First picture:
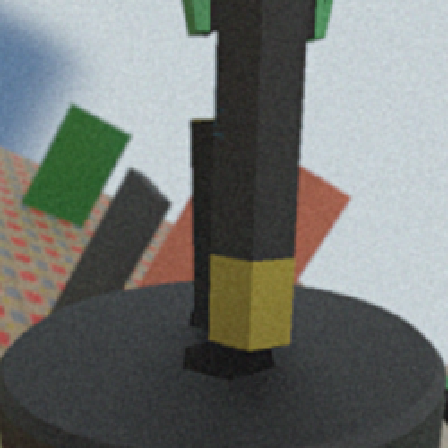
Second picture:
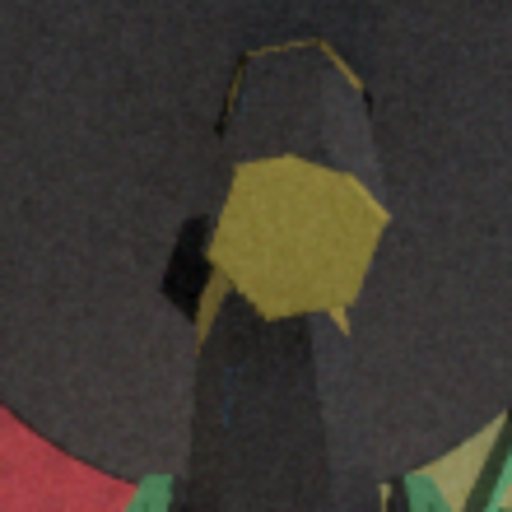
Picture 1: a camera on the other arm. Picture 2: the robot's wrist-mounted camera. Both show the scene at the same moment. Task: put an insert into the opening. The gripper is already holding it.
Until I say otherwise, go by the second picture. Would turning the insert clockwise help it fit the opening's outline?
No.
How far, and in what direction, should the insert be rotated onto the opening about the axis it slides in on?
4 degrees counterclockwise
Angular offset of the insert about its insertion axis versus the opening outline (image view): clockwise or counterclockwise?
clockwise
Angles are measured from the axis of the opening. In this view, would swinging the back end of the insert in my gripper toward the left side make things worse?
No
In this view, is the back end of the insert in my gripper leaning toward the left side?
No
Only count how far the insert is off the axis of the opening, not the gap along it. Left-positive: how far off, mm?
-4.6 mm
